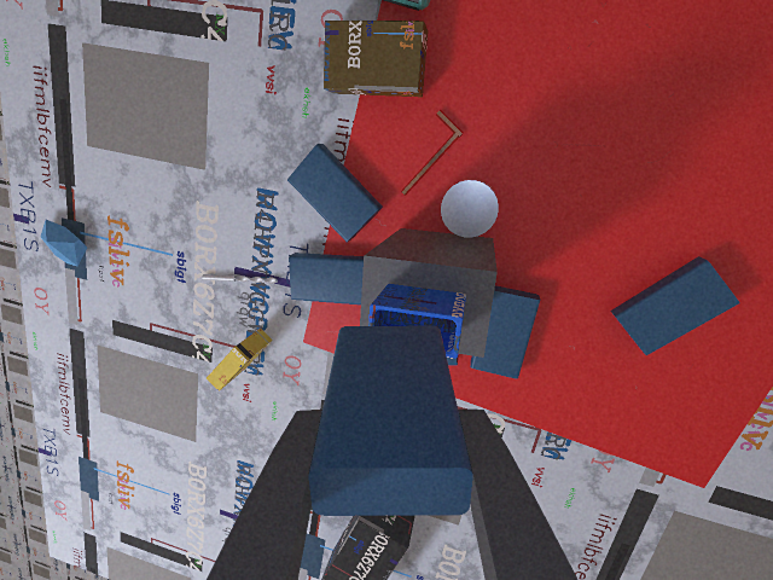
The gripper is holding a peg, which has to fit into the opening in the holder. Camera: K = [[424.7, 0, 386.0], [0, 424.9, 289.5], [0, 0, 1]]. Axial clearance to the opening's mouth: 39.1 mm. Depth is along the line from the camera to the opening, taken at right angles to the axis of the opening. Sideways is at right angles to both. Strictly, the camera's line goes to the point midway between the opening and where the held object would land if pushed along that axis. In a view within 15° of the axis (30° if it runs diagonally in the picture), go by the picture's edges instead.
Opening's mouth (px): [413, 331]
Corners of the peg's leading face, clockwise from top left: [338, 326], [441, 325], [439, 361], [340, 361]
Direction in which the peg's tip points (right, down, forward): [0.00, -0.41, 0.91]
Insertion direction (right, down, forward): [0.22, -0.27, 0.94]
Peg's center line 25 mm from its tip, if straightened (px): [374, 372]
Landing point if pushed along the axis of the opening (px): [406, 312]
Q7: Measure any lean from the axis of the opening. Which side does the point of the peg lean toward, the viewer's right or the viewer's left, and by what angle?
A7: The viewer's left, 14°
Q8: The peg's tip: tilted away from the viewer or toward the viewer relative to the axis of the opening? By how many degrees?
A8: 3° toward
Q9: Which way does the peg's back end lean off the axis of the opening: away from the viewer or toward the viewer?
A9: Away
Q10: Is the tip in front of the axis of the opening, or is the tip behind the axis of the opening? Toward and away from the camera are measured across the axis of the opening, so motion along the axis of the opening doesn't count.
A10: In front
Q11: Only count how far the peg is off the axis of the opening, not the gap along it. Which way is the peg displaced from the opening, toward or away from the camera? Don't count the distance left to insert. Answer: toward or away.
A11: toward
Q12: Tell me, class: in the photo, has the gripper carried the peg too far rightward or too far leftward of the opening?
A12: It has carried it too far leftward.
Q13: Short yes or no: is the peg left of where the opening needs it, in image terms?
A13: Yes
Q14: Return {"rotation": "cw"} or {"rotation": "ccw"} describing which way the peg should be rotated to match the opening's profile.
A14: {"rotation": "cw"}
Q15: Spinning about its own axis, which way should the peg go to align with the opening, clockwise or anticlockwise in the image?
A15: It should go clockwise.
